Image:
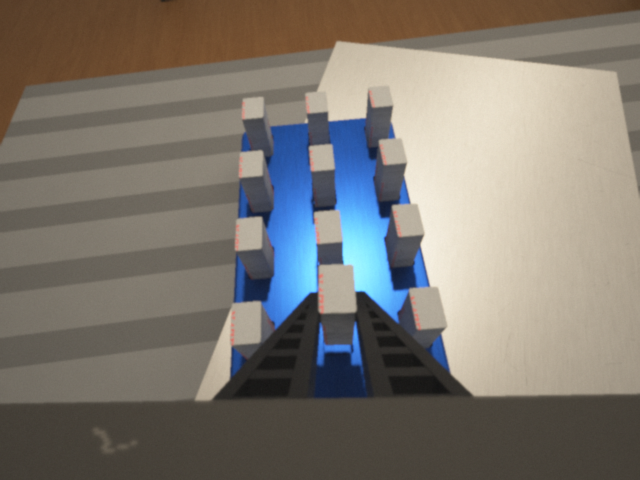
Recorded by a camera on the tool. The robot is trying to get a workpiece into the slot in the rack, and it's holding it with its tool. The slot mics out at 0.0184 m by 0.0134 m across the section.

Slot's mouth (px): (337, 334)
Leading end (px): (338, 325)
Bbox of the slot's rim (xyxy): [321, 314, 354, 356]
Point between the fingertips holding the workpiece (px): (337, 300)
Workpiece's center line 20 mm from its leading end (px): (337, 310)
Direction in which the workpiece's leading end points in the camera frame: [0.05, 0.49, 0.87]
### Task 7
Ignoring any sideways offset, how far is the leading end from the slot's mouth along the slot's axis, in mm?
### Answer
Hard to tell when looking along the axis: about 9 to 27 mm. A side view would help.
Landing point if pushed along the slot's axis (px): (338, 334)
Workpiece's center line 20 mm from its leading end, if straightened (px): (337, 310)
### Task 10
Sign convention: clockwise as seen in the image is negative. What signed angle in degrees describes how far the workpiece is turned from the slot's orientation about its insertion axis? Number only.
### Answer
-3
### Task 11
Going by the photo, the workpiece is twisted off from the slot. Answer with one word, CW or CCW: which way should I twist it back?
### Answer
CCW
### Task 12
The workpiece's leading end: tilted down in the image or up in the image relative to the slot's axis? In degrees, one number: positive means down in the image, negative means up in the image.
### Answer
0
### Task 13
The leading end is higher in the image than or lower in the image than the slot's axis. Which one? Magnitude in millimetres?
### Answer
Higher, 0.2 mm
